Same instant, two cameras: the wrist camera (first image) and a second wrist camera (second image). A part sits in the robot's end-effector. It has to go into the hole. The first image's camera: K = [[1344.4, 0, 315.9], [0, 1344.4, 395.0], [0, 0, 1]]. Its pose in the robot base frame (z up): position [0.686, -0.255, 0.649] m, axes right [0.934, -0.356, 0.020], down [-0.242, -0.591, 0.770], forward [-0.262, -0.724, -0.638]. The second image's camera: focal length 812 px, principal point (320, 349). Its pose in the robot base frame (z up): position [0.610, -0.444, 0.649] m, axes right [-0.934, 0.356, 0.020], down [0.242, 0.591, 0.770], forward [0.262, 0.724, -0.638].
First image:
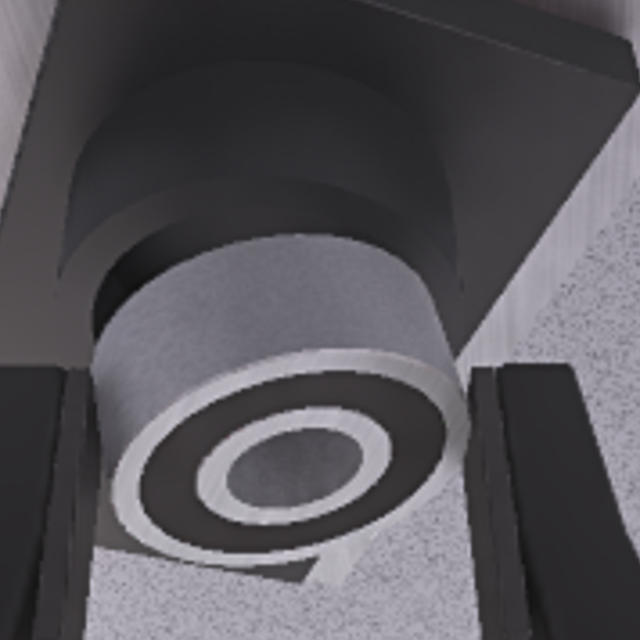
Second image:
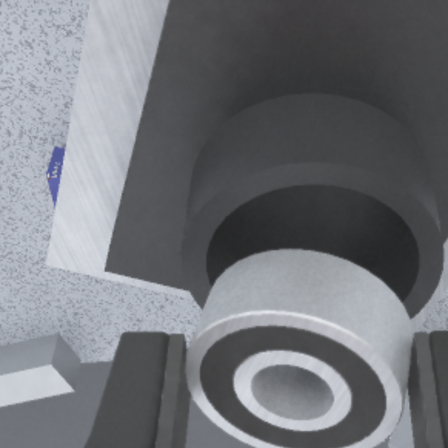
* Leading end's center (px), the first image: (266, 357)
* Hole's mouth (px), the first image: (259, 331)
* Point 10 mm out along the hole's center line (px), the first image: (259, 403)
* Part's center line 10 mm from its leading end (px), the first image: (287, 437)
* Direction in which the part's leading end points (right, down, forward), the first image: [-0.22, -0.79, 0.58]
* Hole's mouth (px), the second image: (313, 269)
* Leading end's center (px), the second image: (308, 330)
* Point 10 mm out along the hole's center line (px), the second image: (314, 313)
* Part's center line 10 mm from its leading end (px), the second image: (296, 375)
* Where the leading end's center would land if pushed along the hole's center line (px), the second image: (307, 292)
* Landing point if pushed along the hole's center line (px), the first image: (267, 294)
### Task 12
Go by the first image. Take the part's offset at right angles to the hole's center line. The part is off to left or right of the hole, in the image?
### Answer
Right
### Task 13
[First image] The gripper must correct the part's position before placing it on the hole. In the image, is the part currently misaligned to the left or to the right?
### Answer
To the right
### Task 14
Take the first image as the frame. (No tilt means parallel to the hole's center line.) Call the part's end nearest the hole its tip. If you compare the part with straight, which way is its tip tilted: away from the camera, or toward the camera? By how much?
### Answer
Toward the camera, 3 degrees
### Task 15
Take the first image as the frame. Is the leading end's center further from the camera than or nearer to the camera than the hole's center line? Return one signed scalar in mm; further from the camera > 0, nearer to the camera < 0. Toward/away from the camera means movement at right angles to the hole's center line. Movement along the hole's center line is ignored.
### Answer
-5.7
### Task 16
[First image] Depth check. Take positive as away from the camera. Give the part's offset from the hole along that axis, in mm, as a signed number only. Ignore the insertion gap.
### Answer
-5.7
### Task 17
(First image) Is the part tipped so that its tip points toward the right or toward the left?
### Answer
Its tip points toward the left.
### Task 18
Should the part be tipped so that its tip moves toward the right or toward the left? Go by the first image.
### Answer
Its tip should move toward the right.
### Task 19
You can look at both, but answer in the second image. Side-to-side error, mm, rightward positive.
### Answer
-0.9 mm
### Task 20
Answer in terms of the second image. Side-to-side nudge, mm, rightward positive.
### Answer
0.9 mm
